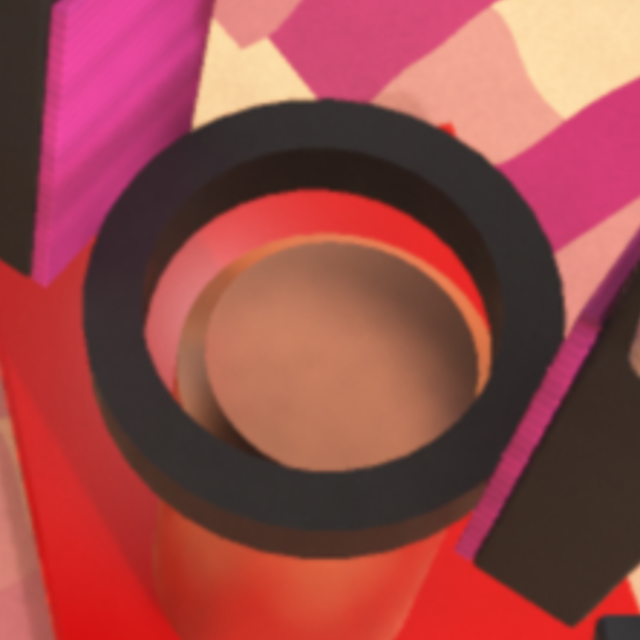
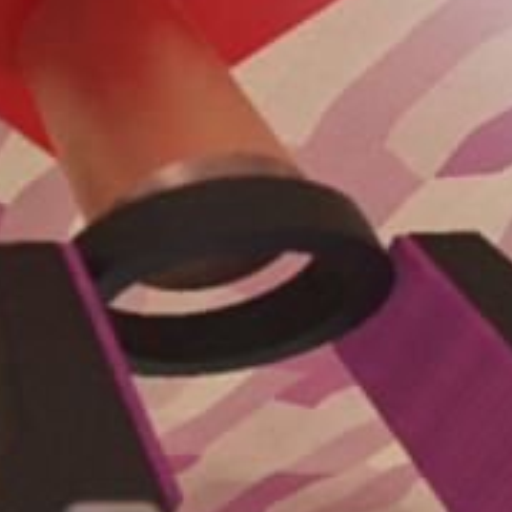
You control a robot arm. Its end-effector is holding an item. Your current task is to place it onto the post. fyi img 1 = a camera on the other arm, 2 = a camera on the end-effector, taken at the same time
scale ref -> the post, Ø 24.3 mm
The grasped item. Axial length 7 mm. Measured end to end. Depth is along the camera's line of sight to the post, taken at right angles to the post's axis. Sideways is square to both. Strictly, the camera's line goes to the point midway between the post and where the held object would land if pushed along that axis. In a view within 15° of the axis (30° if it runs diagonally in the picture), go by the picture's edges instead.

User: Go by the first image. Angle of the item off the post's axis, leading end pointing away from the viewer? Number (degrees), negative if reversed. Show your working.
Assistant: Leading end at [316, 340]
10 mm back along its center line: [323, 280]
If it were straight, that would be at [335, 267]
The difference has a component of 14.1 px toward the viewer
At about 12.33 px/mm, that's 14.1 / 12.33 = 1.1 mm
Its tail end leans asin(1.1 / 10) = 6° that way, so its leading end points away from the viewer
Answer: 6
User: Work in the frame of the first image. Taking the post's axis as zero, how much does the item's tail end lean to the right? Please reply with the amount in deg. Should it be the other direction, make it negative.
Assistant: -3
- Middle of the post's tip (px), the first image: [342, 355]
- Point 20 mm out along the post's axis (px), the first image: [385, 204]
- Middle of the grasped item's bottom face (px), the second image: [197, 261]
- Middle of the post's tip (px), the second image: [208, 239]
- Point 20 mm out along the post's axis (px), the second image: [296, 399]
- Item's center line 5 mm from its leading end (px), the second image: [214, 300]
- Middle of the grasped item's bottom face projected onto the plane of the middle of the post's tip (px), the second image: [189, 246]
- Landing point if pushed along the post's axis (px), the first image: [312, 354]
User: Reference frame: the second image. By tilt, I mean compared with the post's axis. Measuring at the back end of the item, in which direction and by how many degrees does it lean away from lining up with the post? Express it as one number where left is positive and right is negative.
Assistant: +4°
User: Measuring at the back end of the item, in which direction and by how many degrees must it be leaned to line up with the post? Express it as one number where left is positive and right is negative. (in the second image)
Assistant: -4°
